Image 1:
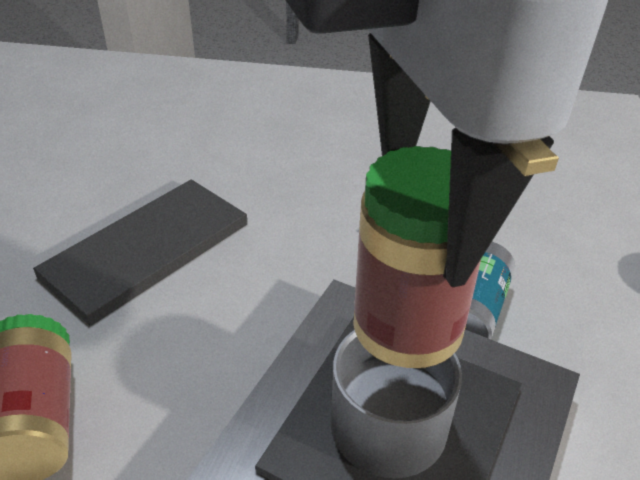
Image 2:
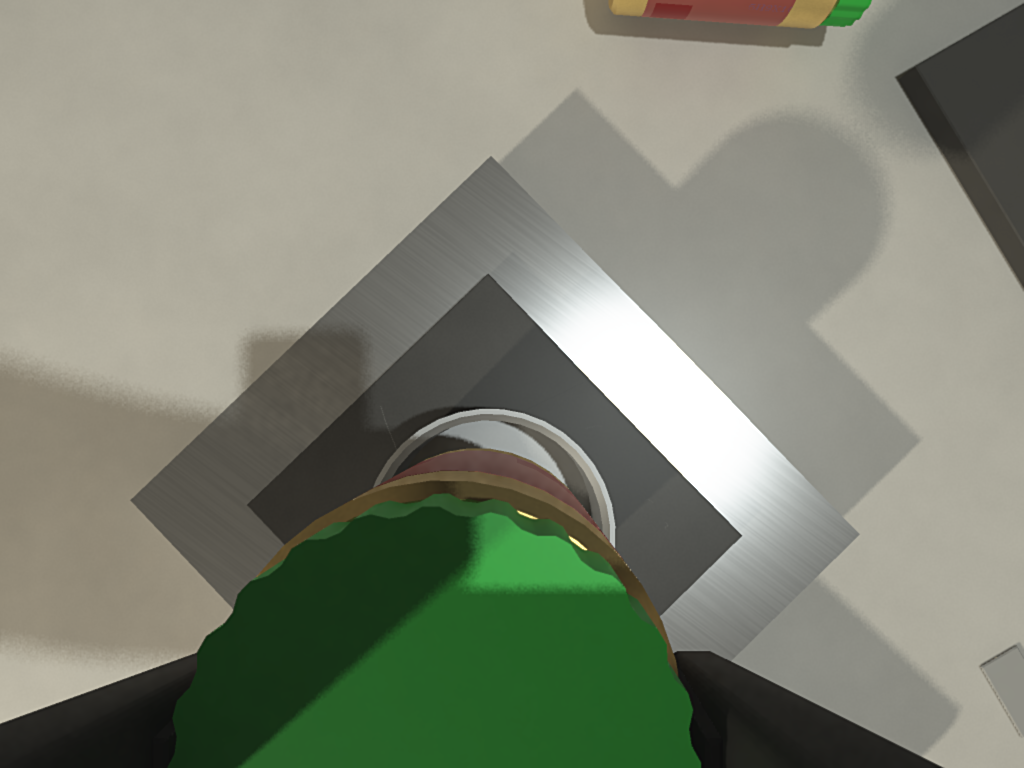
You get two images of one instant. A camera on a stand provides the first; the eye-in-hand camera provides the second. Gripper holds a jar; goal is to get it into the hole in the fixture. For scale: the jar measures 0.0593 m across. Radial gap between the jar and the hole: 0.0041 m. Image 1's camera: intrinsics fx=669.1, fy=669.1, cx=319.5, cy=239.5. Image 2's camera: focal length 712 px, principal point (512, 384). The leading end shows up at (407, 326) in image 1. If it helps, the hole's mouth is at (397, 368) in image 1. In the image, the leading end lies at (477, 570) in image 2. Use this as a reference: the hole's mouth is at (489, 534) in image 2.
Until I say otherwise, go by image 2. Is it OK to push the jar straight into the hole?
Yes. It's lined up and straight, so slide it straight in.

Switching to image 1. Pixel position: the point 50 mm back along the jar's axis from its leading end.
(417, 259)

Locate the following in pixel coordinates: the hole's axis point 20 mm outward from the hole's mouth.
(400, 346)

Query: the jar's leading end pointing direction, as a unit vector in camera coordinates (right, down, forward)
[-0.01, 0.74, 0.67]

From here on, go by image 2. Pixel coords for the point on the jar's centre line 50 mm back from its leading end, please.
(463, 634)

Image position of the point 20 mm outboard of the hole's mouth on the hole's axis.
(487, 548)

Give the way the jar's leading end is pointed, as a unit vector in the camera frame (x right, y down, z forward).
[0.00, 0.04, 1.00]

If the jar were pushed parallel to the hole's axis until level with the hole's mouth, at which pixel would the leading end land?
(483, 540)

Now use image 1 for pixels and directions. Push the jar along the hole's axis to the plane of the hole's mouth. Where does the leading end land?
(401, 369)
